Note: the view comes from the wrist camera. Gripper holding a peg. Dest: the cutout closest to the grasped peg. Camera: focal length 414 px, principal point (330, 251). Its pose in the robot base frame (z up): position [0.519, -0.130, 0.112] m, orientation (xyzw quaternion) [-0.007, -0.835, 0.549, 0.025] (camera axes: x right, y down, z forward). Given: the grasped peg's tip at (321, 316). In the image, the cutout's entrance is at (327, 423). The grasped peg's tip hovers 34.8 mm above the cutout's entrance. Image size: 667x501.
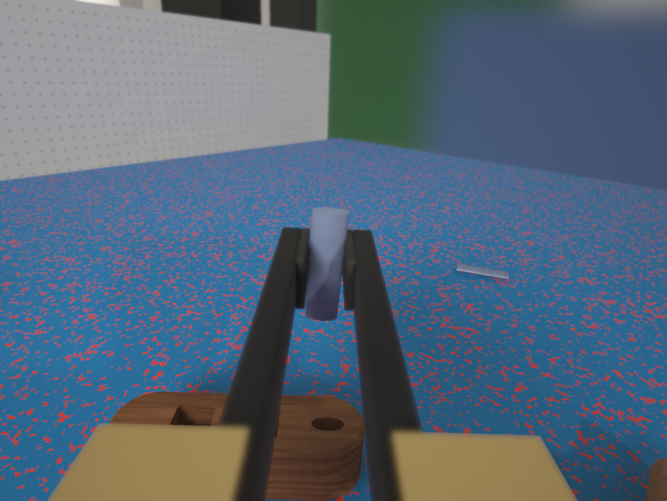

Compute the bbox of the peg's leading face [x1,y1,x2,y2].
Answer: [305, 312, 336, 321]
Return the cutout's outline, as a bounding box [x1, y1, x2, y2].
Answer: [311, 417, 344, 430]
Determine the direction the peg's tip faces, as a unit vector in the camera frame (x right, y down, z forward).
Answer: [-0.08, 0.88, 0.47]
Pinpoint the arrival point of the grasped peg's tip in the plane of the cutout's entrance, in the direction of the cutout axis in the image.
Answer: (318, 416)
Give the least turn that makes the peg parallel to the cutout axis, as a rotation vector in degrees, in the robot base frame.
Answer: [5, 3, 0]
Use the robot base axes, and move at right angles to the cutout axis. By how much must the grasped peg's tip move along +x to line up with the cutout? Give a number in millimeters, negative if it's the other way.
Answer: -2.8
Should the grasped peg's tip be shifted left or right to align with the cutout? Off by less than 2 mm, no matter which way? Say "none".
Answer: Right
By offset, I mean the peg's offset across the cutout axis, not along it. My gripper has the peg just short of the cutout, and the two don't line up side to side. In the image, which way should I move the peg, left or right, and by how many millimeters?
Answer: Right, 3.0 mm
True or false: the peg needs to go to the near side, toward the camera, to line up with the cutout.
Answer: True
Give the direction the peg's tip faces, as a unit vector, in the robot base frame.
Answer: [0.05, -0.09, -0.99]
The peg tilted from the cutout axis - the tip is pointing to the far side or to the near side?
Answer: Far side
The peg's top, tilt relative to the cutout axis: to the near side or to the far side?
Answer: Near side
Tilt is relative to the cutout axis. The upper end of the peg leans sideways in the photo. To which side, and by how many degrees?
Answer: Right, 3°
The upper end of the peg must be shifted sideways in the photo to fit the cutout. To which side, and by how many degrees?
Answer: Left, 3°
